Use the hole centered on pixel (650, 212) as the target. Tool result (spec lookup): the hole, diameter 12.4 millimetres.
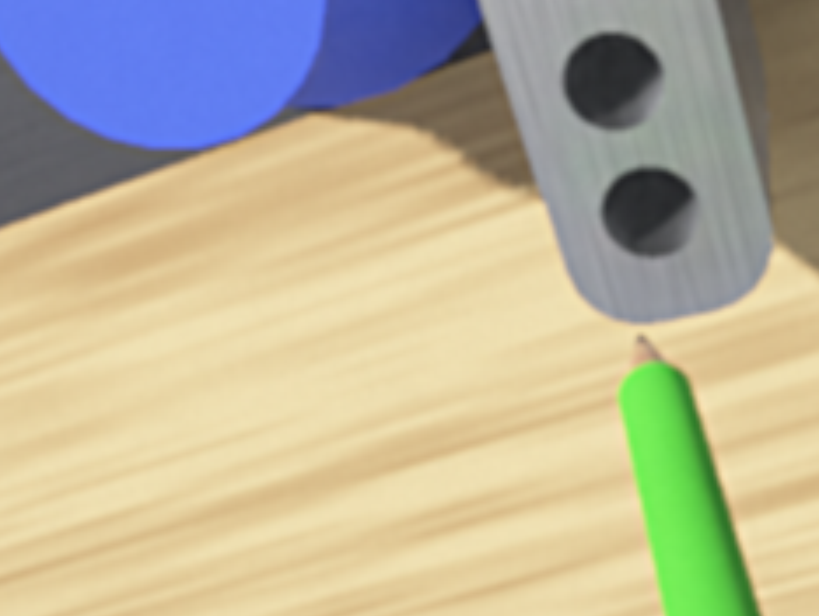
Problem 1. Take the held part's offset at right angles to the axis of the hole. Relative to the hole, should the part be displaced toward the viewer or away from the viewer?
Toward the viewer
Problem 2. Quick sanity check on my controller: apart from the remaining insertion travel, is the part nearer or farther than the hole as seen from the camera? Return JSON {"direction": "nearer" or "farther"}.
{"direction": "farther"}
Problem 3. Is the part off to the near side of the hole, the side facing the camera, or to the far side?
far
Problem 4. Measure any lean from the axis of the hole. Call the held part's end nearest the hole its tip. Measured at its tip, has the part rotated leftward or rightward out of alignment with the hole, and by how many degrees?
Leftward, 10°
